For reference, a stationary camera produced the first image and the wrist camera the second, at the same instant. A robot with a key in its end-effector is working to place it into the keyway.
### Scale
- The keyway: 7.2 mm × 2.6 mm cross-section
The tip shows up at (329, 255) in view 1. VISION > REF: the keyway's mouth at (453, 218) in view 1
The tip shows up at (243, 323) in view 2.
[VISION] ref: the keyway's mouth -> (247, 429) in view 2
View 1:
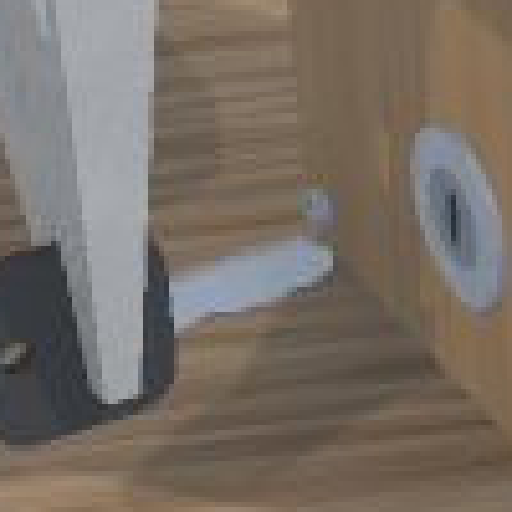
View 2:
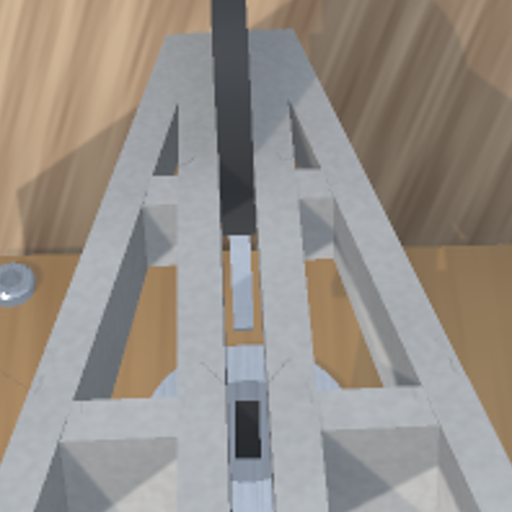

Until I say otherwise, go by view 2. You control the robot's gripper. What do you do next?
It's lined up and straight, so slide it straight in.
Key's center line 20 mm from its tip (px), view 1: (168, 305)
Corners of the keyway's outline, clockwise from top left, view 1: (446, 187), (456, 197), (460, 249), (450, 239)
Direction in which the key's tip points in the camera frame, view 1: [0.86, -0.30, 0.42]
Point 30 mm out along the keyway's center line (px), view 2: (237, 215)
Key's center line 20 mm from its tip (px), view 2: (236, 170)
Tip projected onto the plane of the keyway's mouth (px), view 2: (249, 431)
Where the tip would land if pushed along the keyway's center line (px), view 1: (452, 216)
